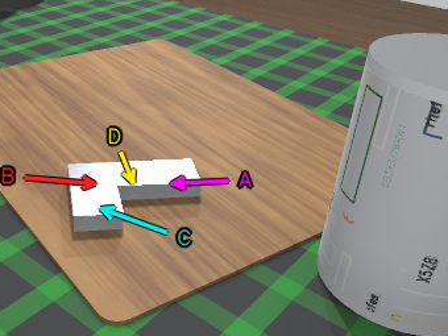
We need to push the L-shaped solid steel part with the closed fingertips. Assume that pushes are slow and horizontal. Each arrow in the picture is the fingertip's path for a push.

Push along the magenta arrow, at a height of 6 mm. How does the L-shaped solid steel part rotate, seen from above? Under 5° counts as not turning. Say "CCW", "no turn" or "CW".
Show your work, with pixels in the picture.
The push goes from [227, 180] to [172, 183].
In the picture, it goes mostly left.
The center of mass is at [123, 186].
The push's line passes through the center of mass.
Pushing left, through the center of mass, slides it with almost no turn.
Answer: no turn
